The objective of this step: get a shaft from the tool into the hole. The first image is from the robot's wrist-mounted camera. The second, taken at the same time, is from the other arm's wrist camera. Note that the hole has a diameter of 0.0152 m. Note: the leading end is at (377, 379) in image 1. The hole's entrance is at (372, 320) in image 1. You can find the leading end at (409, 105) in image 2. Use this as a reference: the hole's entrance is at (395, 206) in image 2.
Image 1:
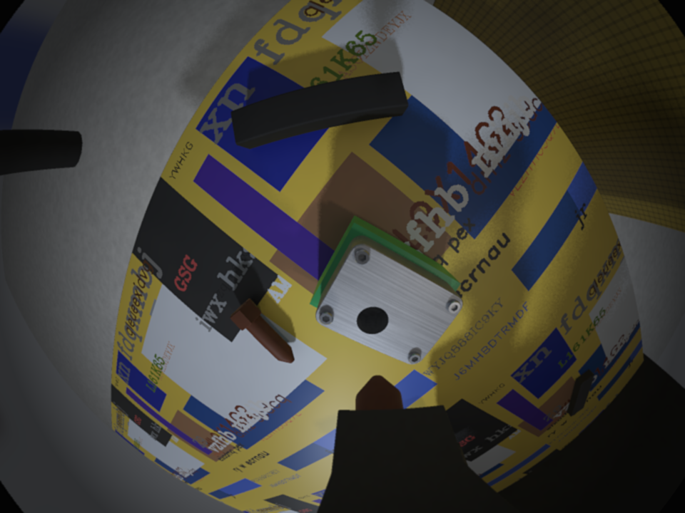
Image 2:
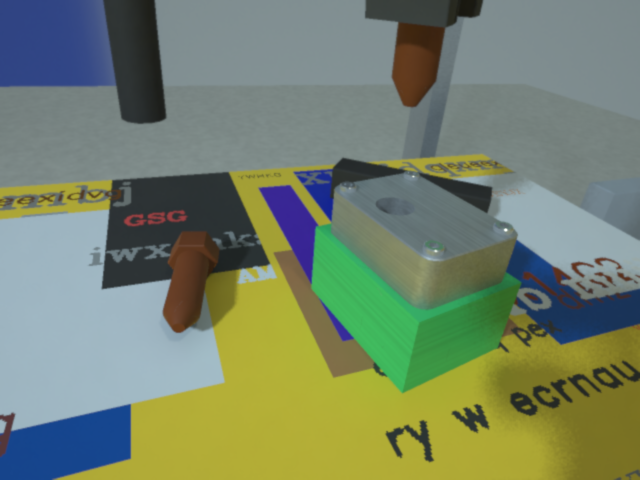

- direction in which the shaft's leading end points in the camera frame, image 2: [-0.04, 0.84, 0.54]
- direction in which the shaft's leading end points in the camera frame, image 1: [0.06, -0.32, 0.95]
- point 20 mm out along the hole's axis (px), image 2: (403, 156)
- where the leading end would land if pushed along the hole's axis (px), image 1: (371, 323)

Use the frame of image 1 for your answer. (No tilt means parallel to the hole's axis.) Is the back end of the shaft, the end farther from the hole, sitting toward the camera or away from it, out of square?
Away from it

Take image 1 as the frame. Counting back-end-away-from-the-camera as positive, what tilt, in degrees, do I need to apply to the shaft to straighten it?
-3 degrees
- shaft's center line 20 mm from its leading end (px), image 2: (419, 41)

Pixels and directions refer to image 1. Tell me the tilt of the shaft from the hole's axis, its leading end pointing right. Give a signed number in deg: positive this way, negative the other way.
1
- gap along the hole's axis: 0.039 m
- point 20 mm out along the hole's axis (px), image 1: (375, 345)
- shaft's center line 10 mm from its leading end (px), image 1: (378, 401)

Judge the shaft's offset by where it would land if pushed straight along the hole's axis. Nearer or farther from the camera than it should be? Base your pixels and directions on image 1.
farther

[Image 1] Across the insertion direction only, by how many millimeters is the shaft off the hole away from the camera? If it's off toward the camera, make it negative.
+2 mm
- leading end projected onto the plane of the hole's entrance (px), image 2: (392, 207)

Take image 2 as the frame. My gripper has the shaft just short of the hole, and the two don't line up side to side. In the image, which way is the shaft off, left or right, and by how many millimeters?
Left, 1 mm
